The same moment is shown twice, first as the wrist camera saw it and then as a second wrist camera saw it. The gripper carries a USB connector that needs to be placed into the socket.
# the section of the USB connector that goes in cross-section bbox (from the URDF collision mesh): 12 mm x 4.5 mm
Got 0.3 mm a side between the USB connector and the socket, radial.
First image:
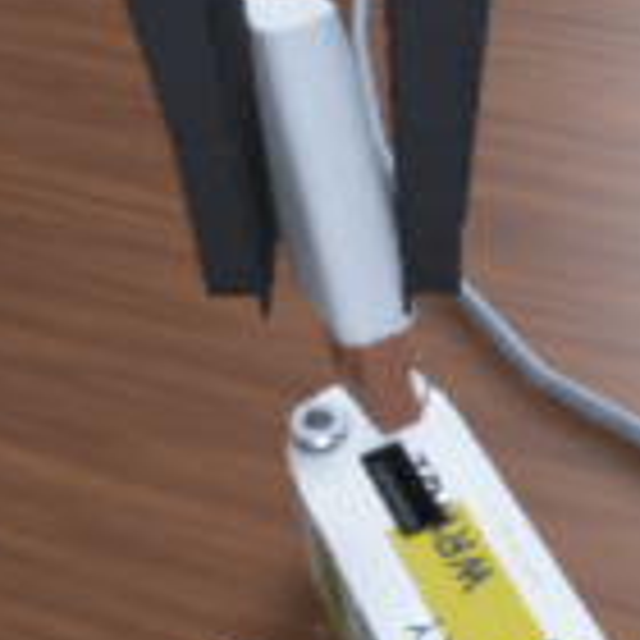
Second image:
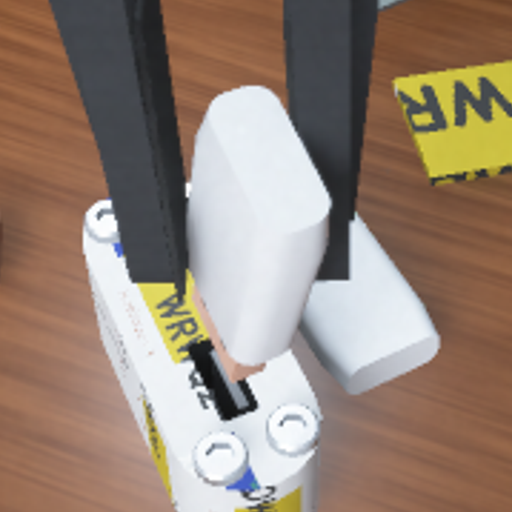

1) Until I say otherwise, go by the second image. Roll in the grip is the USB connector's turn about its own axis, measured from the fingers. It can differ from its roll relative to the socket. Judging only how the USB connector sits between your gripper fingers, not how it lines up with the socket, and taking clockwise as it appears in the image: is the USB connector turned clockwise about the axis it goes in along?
No
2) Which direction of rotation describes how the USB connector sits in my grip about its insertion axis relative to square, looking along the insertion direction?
Counterclockwise
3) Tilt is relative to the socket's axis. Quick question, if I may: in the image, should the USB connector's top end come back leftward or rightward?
It should come back 6° leftward.
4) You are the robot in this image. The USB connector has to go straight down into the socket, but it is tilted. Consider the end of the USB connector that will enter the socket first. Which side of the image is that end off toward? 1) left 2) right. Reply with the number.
1
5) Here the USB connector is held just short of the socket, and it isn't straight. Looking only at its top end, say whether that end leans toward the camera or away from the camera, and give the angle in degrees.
Toward the camera, 14°
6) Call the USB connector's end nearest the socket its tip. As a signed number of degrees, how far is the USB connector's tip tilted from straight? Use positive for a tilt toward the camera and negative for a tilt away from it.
-14°
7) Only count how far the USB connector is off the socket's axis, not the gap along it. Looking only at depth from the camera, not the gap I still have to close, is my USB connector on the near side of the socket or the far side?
It's on the near side.
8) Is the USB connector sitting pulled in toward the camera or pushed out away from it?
Pulled in toward the camera, 1.6 mm.
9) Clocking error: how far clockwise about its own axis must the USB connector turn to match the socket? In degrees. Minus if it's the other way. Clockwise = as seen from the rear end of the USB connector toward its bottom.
2
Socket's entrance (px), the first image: [401, 487]
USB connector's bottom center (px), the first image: [380, 403]
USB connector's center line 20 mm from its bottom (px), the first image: [335, 232]
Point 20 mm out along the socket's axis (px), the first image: [384, 355]
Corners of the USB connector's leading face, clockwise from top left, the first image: [338, 386], [377, 369], [424, 422], [383, 440]
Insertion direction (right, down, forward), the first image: [0.06, 0.75, 0.66]
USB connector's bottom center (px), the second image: [227, 333]
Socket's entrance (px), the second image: [222, 376]
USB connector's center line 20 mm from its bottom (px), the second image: [243, 264]
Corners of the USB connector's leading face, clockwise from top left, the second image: [190, 297], [224, 284], [265, 370], [231, 384]
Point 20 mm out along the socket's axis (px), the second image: [215, 281]
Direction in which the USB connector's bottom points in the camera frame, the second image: [-0.17, 0.44, 0.88]
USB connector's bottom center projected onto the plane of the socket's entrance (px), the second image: [231, 386]
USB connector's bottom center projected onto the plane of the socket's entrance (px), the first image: [390, 477]
